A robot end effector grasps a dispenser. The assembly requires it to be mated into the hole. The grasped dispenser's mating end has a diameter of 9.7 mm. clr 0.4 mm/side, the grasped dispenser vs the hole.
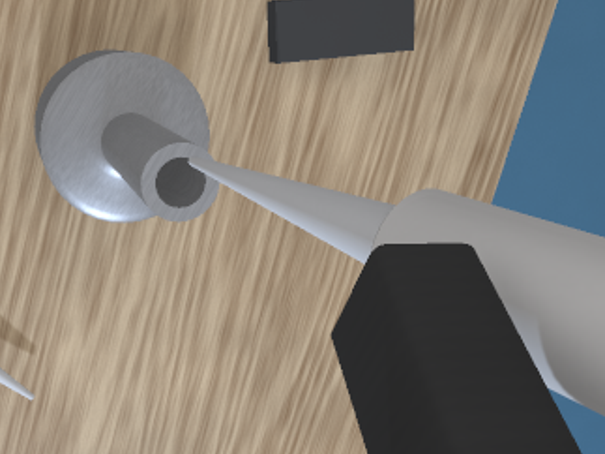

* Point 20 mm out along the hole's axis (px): (210, 206)
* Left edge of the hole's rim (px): (155, 183)
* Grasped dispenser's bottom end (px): (192, 161)
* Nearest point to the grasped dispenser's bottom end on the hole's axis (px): (185, 186)
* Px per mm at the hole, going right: 4.8
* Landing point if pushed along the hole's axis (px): (187, 157)
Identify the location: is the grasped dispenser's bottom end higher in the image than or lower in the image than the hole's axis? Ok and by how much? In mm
Higher, 5.0 mm
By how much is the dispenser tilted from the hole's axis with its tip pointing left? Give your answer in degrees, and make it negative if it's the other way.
16
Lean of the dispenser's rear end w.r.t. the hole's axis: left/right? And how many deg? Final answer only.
Right, 16°
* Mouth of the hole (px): (180, 182)
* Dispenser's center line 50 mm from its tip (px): (390, 239)
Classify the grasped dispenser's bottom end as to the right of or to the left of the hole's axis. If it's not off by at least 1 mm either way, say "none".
Right
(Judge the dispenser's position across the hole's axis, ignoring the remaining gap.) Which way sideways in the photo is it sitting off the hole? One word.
right
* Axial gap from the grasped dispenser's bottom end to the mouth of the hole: 3.5 mm
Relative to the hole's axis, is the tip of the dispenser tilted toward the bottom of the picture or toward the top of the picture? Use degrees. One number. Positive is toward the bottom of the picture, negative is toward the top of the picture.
-3
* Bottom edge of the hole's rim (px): (180, 207)
